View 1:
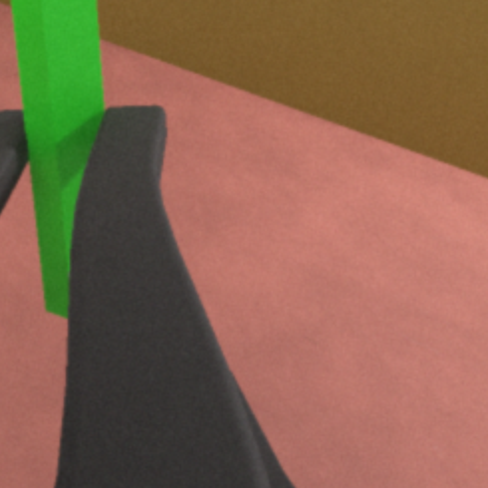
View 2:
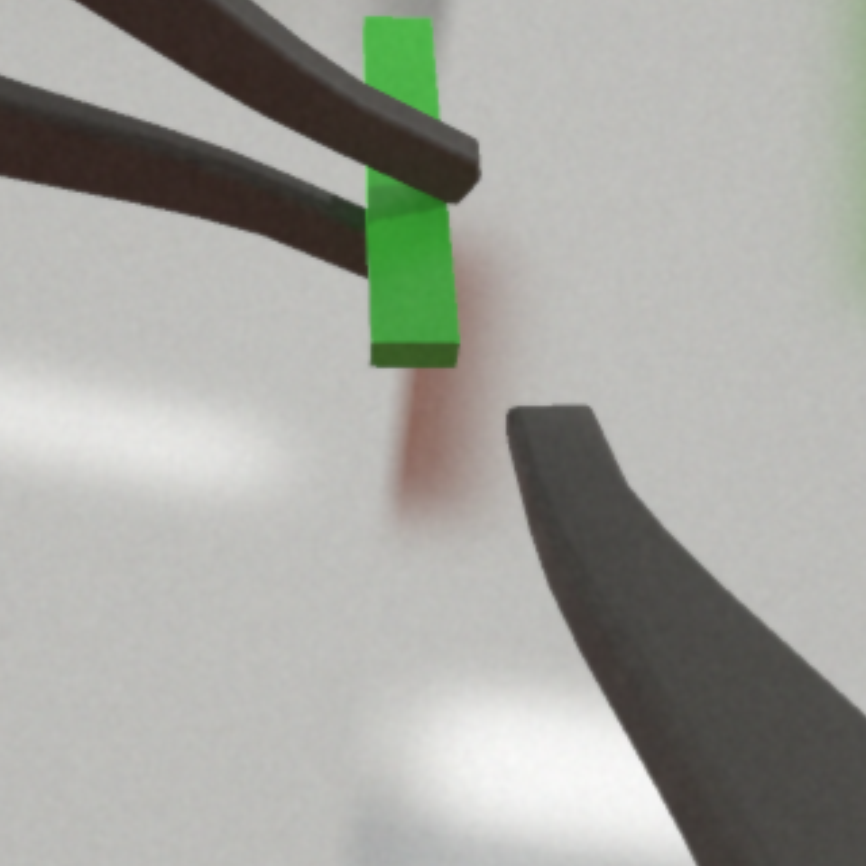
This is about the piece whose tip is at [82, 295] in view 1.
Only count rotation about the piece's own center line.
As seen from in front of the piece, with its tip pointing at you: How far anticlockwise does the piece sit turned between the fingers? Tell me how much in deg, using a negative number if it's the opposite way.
29

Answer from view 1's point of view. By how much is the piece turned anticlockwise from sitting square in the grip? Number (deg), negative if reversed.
-29
